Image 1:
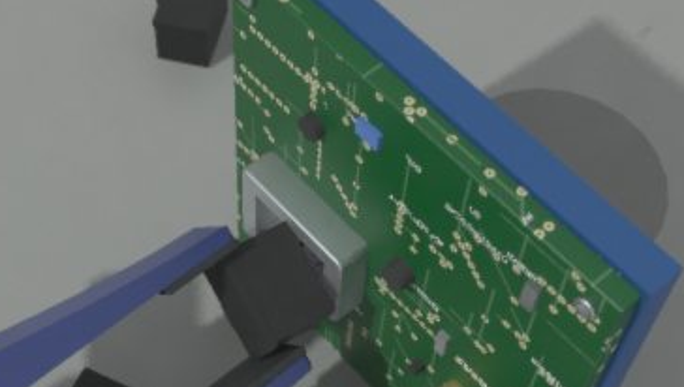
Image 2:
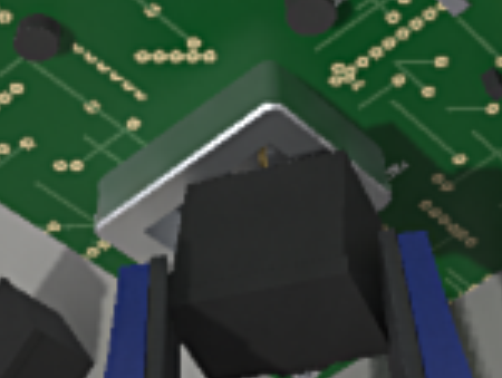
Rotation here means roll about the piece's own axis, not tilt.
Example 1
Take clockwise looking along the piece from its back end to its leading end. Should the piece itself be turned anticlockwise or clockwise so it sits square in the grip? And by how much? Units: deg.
18° clockwise
